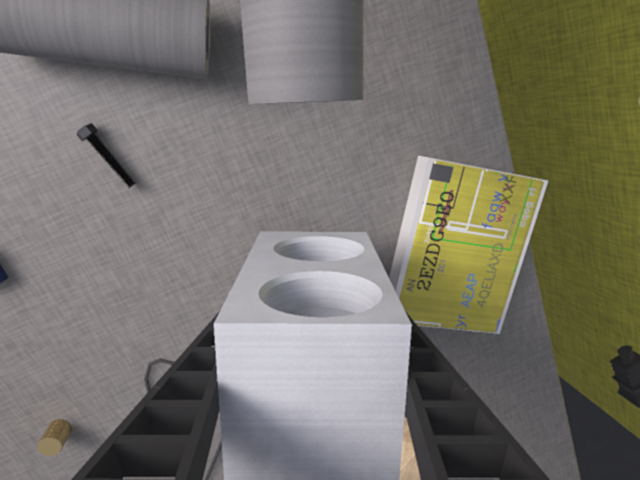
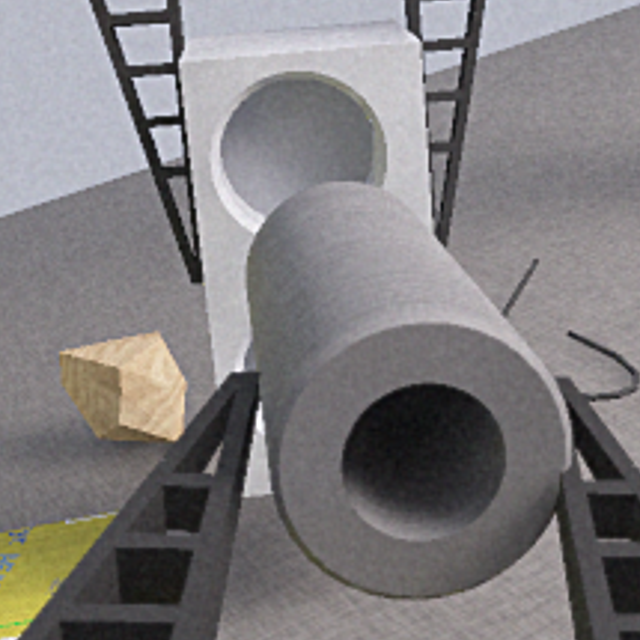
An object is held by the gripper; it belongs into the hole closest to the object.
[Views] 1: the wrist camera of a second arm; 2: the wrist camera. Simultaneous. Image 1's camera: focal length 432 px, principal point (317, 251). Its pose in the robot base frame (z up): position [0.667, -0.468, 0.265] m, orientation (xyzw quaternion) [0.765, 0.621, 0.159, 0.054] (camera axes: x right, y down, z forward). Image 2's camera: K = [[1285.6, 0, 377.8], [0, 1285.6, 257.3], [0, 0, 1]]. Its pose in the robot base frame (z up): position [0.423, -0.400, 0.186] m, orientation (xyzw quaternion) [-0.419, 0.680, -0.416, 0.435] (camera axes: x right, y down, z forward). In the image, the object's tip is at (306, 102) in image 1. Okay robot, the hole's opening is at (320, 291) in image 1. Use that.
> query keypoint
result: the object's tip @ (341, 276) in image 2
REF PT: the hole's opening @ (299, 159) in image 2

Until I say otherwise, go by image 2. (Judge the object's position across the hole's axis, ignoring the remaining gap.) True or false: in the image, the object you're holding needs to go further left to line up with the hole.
True
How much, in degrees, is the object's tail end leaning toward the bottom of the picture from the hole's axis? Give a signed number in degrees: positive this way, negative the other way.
-3
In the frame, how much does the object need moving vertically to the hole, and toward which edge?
11 mm, toward the top edge
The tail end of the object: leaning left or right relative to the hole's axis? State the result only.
Right
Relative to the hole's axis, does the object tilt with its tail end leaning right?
Yes
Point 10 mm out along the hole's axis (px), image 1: (320, 264)
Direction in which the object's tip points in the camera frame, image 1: [0.03, 0.95, 0.32]
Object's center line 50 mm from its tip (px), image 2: (373, 347)
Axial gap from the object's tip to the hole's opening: 63 mm
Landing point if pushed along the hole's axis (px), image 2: (325, 204)
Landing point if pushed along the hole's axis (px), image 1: (305, 279)
